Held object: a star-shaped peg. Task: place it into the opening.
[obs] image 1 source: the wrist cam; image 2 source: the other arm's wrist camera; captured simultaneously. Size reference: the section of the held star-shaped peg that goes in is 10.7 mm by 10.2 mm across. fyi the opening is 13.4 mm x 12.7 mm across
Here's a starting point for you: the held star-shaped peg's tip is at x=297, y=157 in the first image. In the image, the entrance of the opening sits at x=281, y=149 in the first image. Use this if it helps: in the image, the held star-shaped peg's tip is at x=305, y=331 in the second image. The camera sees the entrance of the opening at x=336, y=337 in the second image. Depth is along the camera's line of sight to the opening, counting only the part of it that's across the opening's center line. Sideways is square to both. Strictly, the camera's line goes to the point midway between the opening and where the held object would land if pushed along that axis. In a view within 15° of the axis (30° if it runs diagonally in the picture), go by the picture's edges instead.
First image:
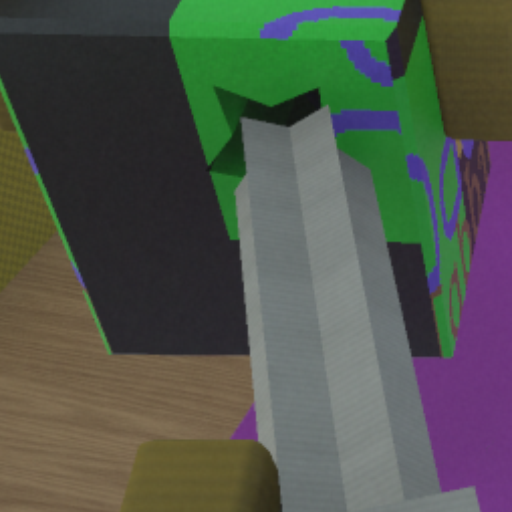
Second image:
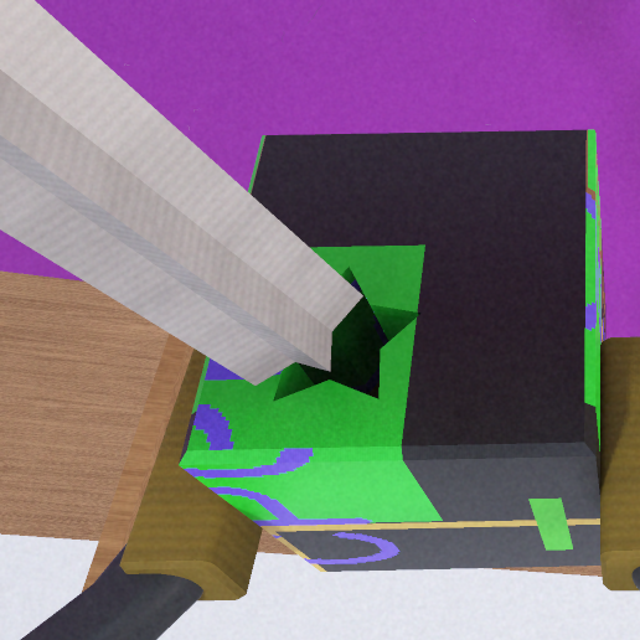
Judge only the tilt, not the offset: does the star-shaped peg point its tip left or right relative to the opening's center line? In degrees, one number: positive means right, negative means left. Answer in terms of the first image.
-14
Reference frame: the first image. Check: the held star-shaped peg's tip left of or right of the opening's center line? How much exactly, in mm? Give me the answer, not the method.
Right, 1.3 mm
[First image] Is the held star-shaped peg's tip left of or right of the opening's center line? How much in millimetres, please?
Right, 1.3 mm
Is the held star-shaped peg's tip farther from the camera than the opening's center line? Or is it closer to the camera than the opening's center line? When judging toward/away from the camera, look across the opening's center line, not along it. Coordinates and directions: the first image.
Closer
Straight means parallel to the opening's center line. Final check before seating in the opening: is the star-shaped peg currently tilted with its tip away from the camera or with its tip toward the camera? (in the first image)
It is tilted with its tip 9° away from the camera.
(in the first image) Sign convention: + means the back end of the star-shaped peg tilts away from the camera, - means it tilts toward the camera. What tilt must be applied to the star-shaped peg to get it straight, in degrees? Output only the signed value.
+9
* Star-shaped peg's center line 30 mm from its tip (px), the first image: x=334, y=397
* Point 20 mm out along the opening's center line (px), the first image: x=220, y=303
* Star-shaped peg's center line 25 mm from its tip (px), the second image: x=17, y=113
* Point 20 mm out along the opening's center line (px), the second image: x=232, y=172
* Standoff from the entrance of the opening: 1.9 mm
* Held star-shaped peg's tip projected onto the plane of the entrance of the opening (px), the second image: x=314, y=342
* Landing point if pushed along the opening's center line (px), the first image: x=302, y=144
